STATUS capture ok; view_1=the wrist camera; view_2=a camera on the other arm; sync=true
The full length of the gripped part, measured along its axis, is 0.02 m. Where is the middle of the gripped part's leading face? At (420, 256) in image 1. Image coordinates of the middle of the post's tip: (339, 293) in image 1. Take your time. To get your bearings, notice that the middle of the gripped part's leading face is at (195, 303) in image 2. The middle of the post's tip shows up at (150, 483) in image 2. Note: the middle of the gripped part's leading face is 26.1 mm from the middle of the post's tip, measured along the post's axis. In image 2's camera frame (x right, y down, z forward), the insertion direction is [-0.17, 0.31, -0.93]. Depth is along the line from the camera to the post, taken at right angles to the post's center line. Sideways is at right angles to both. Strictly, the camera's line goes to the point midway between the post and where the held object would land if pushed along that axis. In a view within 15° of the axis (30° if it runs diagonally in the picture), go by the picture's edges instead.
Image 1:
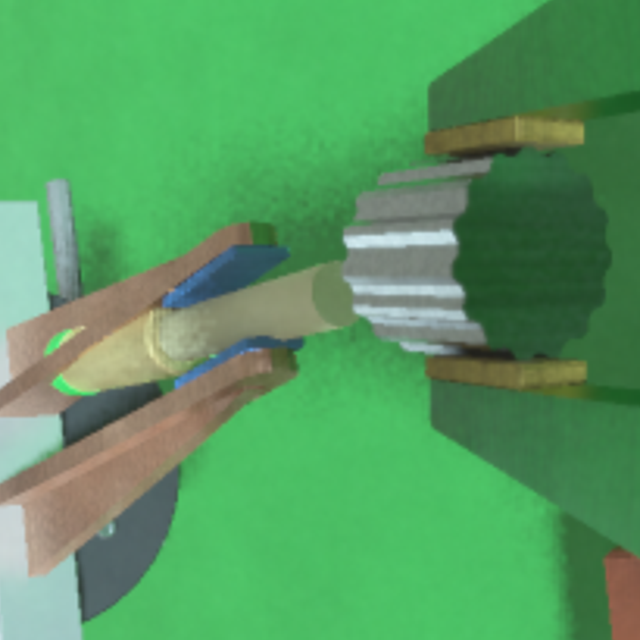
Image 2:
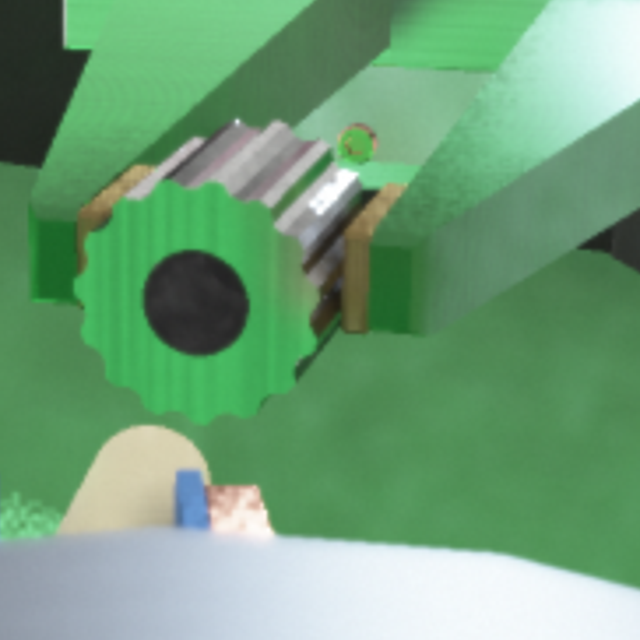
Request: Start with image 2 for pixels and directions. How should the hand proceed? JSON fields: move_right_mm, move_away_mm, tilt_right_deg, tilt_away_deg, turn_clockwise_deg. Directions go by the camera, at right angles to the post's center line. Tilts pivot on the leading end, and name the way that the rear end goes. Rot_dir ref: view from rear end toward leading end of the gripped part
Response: {"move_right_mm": 2.8, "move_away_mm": 5.8, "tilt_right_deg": -7, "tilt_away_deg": 7, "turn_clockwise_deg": 0}
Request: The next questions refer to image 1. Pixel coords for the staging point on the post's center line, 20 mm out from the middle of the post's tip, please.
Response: (433, 267)
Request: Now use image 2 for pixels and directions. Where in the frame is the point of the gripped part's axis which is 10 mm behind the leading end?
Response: (229, 267)
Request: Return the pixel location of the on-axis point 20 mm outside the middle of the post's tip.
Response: (186, 404)
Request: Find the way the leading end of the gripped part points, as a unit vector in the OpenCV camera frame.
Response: [-0.32, 0.36, -0.88]
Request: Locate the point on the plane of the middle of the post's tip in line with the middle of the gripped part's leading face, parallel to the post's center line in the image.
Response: (148, 394)
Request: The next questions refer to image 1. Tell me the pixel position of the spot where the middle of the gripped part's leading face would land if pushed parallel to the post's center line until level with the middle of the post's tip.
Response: (296, 292)
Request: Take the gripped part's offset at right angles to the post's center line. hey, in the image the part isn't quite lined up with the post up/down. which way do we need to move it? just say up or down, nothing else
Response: down
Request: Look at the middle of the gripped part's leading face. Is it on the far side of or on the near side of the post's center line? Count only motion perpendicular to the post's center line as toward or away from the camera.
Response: Near side
